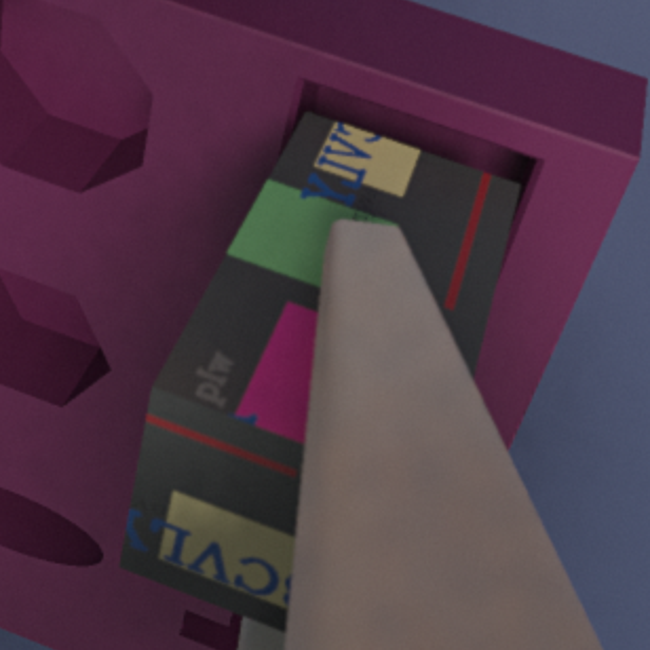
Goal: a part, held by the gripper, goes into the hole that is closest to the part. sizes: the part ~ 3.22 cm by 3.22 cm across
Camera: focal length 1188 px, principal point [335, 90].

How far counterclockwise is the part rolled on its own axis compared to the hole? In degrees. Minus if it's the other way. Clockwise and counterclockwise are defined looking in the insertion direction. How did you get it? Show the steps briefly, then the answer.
Across its tip, its midline runs from [285, 196] to [488, 267]
Matched to the hole, that would run from [285, 196] to [488, 267]
So it's rolled about 0°
Answer: 0
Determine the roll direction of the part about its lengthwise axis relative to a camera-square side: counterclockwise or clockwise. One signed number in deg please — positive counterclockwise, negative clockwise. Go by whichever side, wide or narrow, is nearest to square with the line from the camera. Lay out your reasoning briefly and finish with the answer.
Across its tip, its midline runs from [285, 196] to [488, 267]
Square to the camera, that would run from [286, 192] to [487, 271]
So it's rolled about 3° counterclockwise
Answer: 3
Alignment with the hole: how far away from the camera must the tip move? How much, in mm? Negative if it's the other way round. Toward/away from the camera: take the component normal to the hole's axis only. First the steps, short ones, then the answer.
Tip at [385, 231], hole at [389, 215]
Gap along the axis ≈ 2.2 mm
Pushed straight in, it lands at [389, 222]
Its miss has a component of 6.9 px away from the camera
Scale that way ≈ 5.18 px/mm
Offset = 6.9 / 5.18 = 1.3 mm
Answer: -1.3
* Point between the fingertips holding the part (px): [329, 345]
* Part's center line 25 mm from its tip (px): [342, 343]
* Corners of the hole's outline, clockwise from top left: [302, 83], [536, 163], [469, 336], [260, 261]
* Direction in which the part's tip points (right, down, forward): [0.26, -0.50, 0.83]
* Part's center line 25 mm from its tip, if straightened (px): [342, 343]
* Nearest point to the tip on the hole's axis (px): [386, 224]
